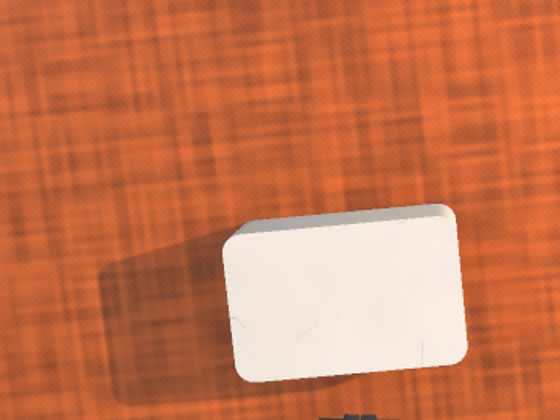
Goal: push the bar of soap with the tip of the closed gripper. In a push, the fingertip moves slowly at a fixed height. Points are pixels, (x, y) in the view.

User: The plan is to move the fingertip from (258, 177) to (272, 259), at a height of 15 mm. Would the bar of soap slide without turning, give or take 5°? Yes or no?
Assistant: No
